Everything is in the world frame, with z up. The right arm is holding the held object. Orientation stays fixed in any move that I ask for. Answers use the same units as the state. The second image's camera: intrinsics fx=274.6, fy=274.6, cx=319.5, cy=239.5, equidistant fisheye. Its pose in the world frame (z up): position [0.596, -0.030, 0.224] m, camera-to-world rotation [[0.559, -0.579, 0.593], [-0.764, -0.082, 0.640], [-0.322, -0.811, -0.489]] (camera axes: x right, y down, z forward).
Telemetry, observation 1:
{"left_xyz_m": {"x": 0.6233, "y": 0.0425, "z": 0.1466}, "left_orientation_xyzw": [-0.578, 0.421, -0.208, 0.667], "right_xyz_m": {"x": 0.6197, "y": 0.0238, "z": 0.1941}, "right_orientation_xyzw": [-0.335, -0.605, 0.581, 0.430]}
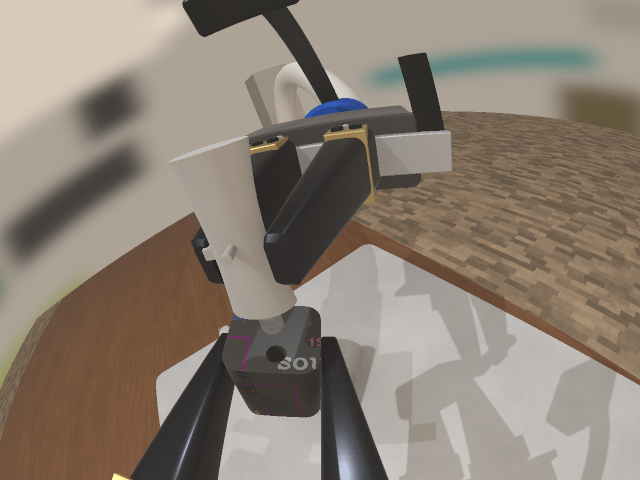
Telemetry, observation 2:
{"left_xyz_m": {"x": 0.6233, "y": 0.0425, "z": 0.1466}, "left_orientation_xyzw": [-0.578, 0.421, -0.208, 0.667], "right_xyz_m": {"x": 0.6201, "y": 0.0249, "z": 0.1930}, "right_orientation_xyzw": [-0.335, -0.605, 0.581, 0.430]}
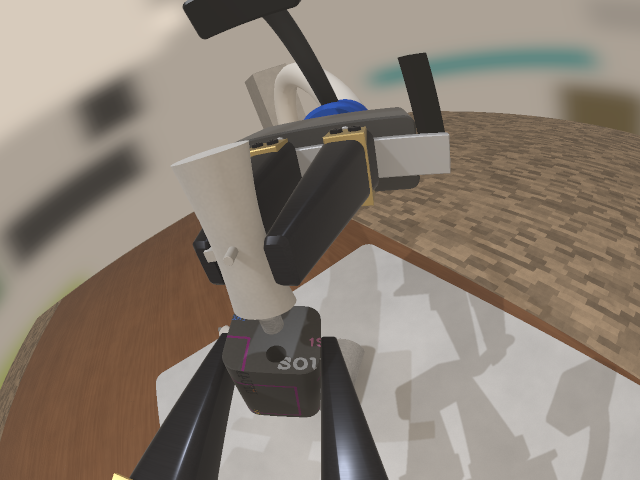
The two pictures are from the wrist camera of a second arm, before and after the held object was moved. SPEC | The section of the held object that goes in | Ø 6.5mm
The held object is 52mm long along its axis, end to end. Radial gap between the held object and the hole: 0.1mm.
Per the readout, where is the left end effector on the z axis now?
0.1466 m
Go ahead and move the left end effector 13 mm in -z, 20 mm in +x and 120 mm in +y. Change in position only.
{"x": 0.0200, "y": 0.1200, "z": -0.0130}
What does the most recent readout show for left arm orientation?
[-0.578, 0.421, -0.208, 0.667]
